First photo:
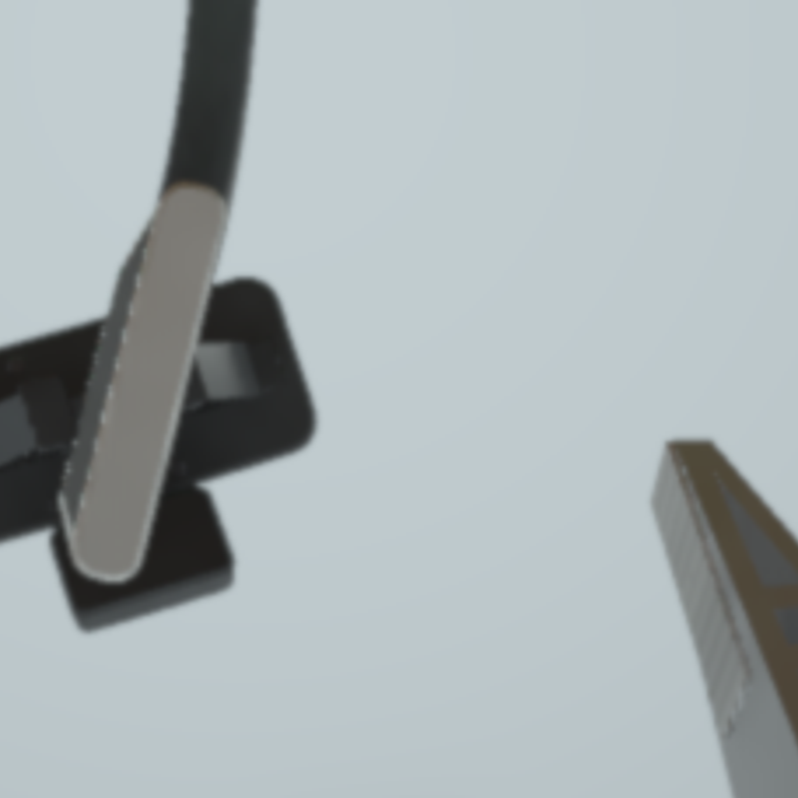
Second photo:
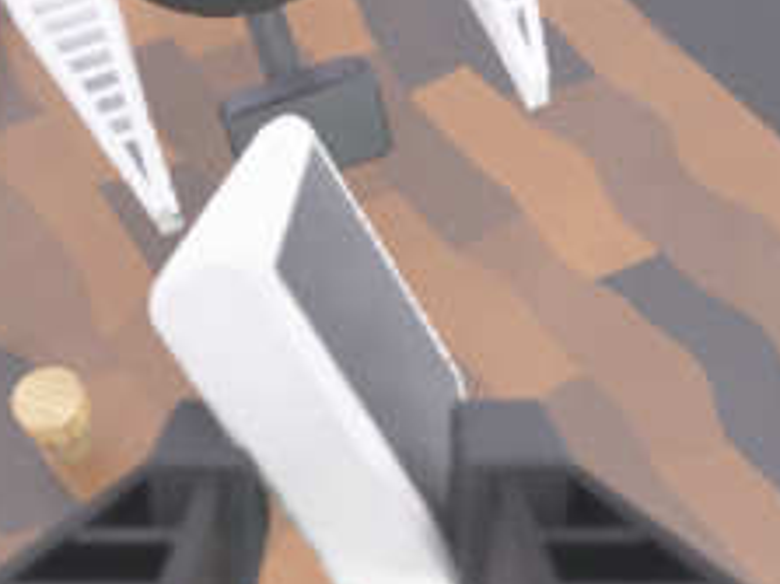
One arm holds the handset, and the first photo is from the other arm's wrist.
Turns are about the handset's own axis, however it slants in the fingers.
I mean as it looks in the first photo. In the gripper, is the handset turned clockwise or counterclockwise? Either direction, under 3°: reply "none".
clockwise
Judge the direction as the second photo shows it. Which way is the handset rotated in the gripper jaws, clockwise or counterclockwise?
counterclockwise
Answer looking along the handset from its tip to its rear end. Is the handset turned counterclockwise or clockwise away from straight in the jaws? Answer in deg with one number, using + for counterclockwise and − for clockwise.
-31
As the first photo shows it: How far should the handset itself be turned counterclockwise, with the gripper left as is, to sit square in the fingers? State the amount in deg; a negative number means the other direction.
31
